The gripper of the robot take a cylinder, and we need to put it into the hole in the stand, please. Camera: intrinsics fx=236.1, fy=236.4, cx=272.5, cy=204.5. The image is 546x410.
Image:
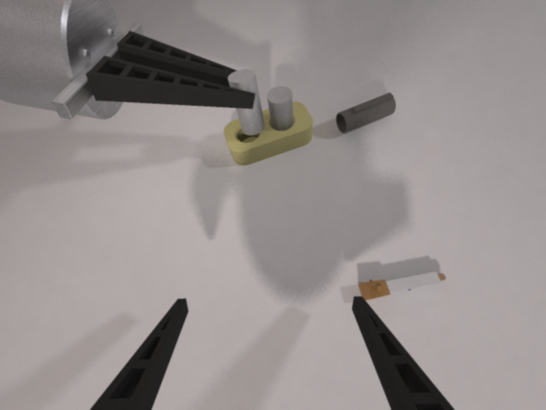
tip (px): (253, 127)
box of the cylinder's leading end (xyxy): [241, 121, 264, 135]
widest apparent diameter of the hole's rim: 23 px
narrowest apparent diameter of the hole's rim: 17 px
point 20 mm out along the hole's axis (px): (242, 113)
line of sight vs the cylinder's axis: 56°
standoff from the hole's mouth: 4.6 mm
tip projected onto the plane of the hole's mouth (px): (254, 132)
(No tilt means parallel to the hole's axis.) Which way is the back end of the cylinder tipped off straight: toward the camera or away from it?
The back end is tipped away from the camera.
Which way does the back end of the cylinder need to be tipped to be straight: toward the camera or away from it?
The back end needs to be tipped toward the camera.
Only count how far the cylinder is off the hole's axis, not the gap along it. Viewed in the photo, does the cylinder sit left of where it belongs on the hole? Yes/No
No
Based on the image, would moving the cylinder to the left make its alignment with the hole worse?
No
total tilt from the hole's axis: 10°
